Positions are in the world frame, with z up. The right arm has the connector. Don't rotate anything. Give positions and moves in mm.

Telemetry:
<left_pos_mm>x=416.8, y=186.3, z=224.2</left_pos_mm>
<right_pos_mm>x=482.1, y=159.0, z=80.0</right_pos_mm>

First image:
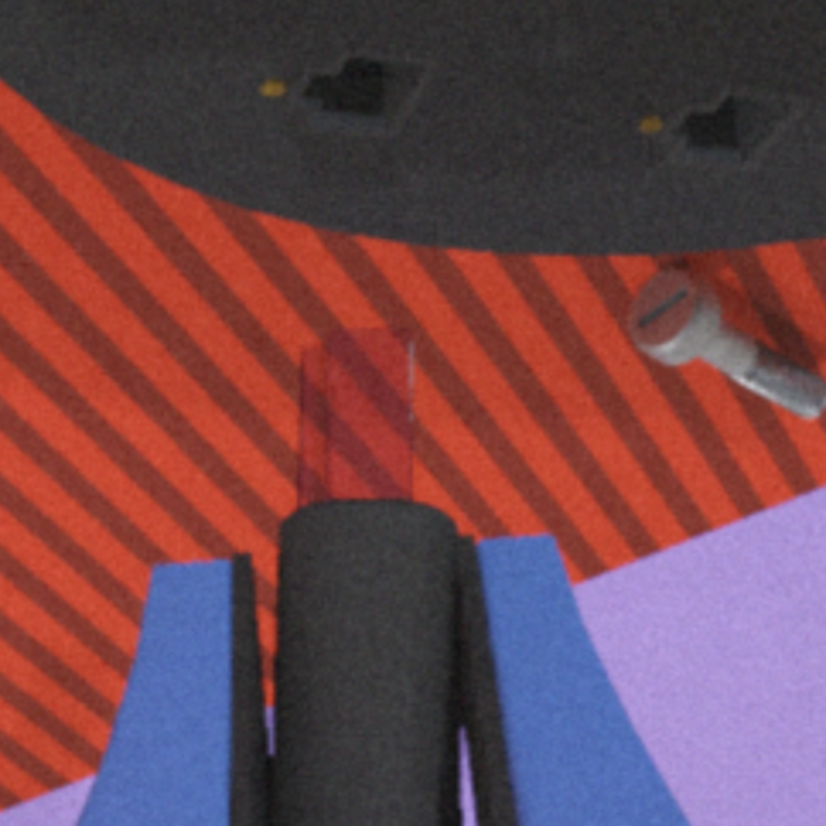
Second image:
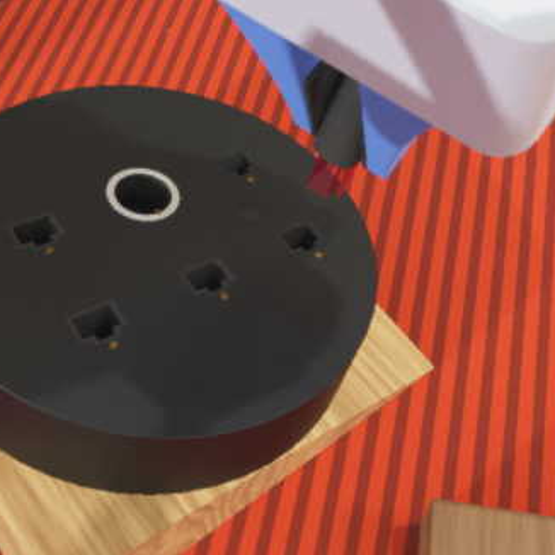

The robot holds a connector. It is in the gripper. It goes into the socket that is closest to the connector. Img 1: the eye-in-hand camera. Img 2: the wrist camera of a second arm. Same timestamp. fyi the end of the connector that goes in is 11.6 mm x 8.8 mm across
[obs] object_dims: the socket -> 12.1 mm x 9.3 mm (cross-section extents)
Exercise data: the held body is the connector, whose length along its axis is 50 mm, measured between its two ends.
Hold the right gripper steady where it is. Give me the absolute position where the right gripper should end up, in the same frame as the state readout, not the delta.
x=482.1, y=159.0, z=80.0
